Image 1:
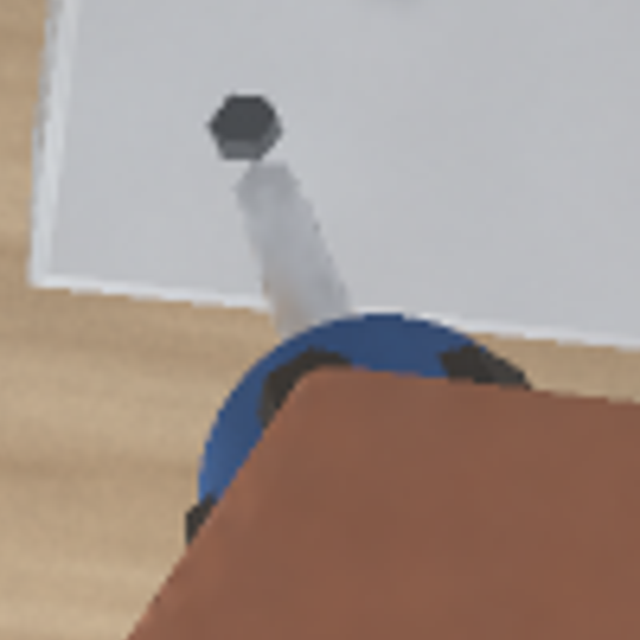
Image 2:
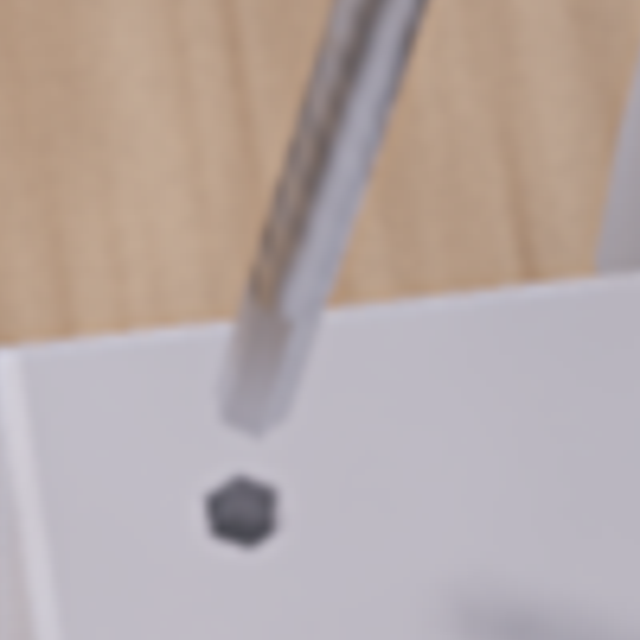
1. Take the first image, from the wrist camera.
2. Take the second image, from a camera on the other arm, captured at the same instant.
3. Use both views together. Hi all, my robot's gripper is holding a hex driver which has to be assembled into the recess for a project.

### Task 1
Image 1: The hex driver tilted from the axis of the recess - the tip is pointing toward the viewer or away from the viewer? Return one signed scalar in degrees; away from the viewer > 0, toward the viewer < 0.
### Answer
6
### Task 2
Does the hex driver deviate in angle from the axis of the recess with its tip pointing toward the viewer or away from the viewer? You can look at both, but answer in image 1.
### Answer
away
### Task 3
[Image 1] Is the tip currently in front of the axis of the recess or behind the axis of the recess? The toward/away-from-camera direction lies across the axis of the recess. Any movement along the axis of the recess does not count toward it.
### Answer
behind
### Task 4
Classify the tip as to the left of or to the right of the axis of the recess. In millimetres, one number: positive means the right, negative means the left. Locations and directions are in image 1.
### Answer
0.6
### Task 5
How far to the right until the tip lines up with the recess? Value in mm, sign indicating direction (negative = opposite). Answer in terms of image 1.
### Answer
-0.6
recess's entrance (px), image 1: [245, 128]
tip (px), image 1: [267, 190]
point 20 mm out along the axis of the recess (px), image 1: [261, 222]
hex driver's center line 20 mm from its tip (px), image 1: [289, 251]
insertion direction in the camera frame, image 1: [-0.06, -0.23, 0.97]
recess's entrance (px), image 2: [244, 512]
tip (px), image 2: [250, 407]
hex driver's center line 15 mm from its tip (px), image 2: [311, 216]
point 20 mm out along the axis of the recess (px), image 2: [272, 285]
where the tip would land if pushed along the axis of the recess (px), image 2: [235, 527]
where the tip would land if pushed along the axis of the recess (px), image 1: [258, 139]
